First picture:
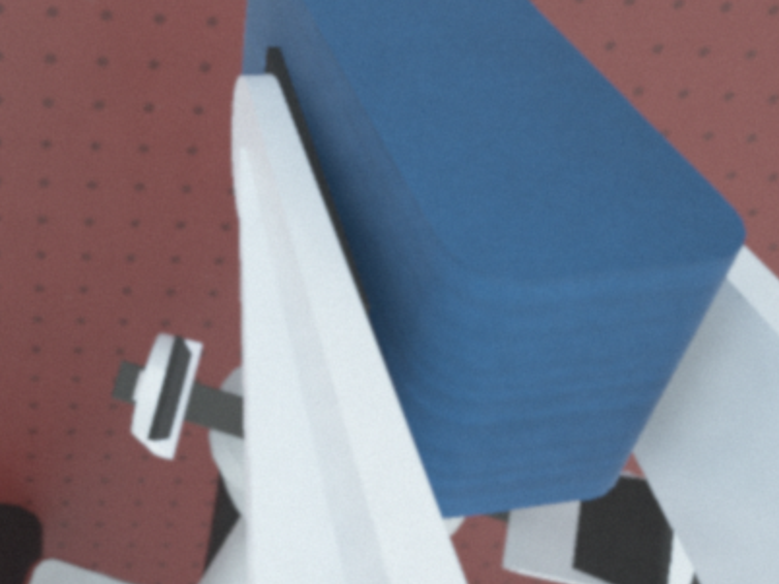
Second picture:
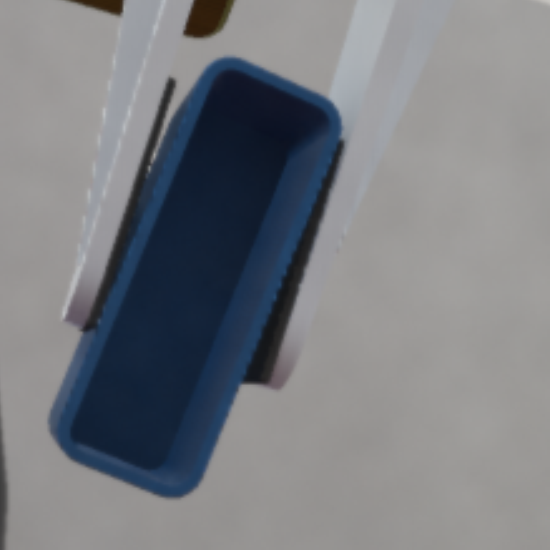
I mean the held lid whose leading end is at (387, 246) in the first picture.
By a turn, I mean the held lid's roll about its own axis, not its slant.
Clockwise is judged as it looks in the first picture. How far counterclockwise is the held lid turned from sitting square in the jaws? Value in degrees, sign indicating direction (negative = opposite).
4
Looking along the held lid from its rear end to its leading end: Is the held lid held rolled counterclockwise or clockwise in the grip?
Counterclockwise
